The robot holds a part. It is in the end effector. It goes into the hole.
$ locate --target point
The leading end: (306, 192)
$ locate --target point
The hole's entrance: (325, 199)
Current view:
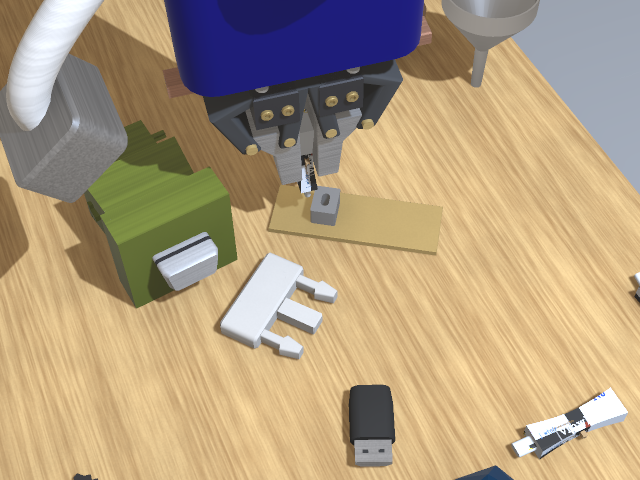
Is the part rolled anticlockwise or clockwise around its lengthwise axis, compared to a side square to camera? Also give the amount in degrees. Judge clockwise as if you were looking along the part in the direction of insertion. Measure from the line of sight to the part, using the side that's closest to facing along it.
12° anticlockwise

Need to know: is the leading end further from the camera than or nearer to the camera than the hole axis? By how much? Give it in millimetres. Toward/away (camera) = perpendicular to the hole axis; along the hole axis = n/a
1.5 mm further

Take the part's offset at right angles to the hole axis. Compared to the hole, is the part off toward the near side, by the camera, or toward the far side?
Toward the far side, 1.5 mm.

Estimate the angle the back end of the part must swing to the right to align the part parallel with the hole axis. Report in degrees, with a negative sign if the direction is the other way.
1

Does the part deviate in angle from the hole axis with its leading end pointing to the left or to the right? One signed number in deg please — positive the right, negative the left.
1

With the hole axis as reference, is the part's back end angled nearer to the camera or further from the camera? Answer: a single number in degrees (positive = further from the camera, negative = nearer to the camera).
-1

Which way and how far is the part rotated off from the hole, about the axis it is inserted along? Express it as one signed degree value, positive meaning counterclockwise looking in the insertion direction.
+25°

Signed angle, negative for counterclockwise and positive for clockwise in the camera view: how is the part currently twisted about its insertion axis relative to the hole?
-25°
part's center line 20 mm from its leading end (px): (304, 163)
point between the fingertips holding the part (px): (304, 159)
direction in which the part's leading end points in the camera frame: [0.03, 0.58, 0.82]

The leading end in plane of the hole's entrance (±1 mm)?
no
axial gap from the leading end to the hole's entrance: 3.5 mm
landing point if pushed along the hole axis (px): (306, 197)
